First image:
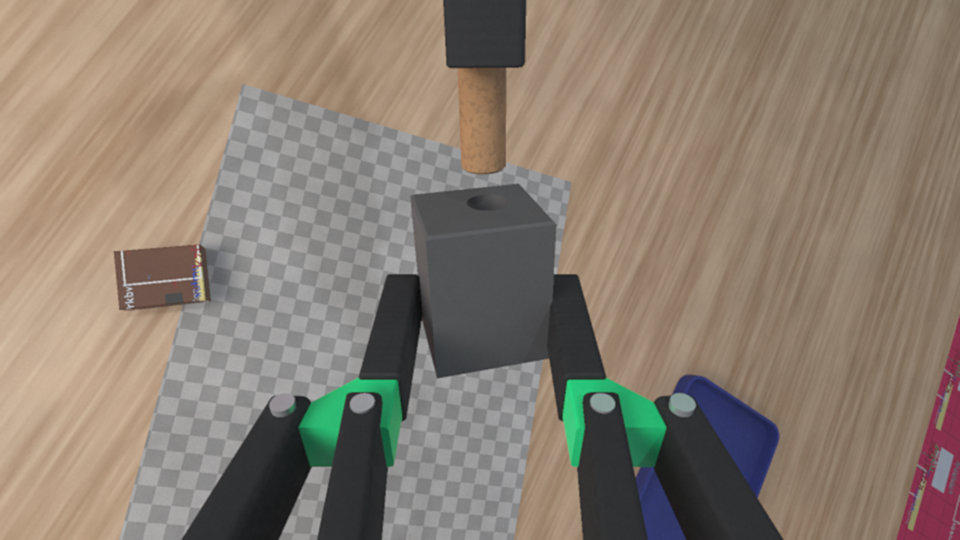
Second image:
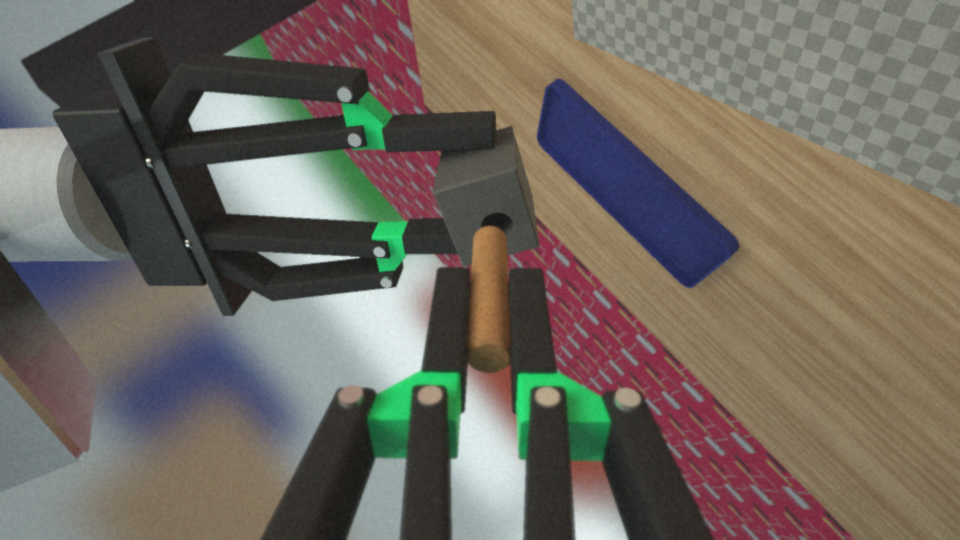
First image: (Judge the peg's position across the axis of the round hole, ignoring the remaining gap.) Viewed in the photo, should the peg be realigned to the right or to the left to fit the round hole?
Right

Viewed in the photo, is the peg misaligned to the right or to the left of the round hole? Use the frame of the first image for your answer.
Left

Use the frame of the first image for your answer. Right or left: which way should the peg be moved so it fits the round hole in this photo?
right

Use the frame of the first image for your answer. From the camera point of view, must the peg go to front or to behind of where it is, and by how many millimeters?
To behind, 2.2 mm
